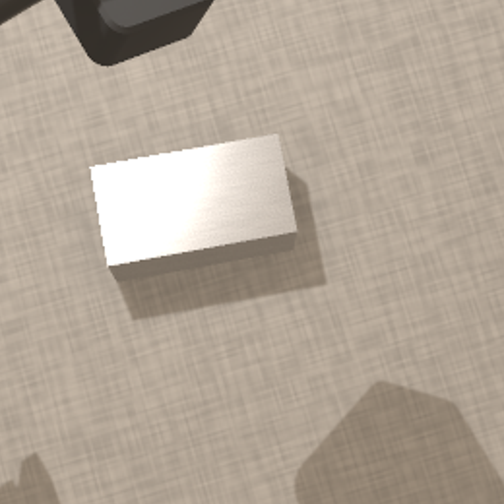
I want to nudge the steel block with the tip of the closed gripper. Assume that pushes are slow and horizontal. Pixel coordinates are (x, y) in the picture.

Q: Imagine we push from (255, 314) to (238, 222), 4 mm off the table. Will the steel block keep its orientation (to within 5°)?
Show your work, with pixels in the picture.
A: In the picture, it goes mostly up.
The center of mass is at (195, 210). Projected to the push's height, it's at (196, 218).
The push's line passes right of the center of mass.
Pushing up, right of the center of mass, turns it counterclockwise.
Answer: No.
